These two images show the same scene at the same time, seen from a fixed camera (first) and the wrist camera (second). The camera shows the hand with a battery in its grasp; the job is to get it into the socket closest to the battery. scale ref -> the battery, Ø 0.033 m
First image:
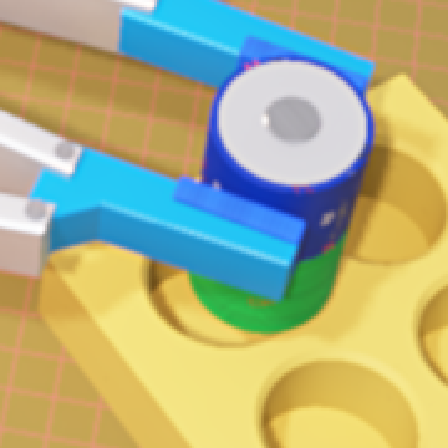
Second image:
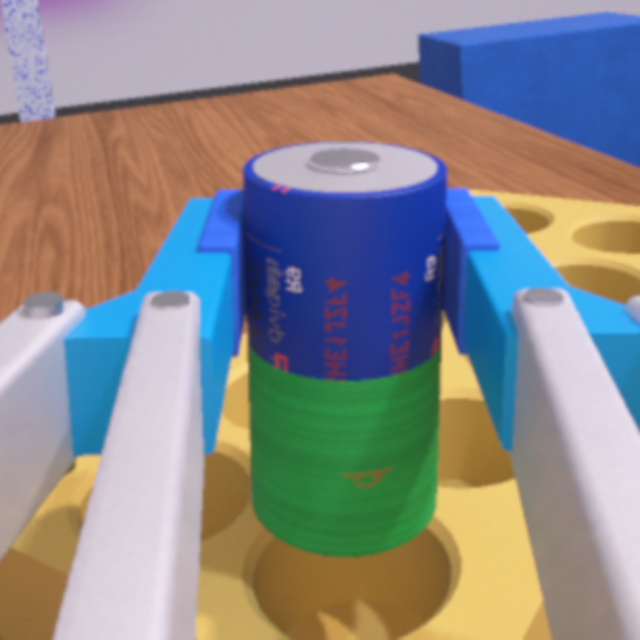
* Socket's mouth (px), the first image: [223, 278]
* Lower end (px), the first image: [260, 270]
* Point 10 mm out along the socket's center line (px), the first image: [229, 253]
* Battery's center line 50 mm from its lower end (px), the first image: [285, 150]
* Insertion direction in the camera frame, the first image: [0.00, 0.60, 0.80]
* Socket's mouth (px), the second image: [351, 561]
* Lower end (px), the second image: [343, 494]
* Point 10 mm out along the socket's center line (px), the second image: [346, 510]
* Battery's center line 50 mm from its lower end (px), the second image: [344, 229]
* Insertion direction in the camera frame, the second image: [0.08, 0.97, 0.23]
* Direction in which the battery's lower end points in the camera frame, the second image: [0.00, 0.97, 0.24]
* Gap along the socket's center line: 8 mm
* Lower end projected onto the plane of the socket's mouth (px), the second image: [347, 532]
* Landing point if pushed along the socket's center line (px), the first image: [255, 288]
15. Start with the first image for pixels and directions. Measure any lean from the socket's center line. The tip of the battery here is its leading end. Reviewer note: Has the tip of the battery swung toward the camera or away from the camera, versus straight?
The tip has swung 4° away from the camera.
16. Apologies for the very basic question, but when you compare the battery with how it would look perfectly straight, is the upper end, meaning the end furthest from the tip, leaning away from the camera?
No
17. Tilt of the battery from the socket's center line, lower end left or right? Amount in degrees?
Right, 1°
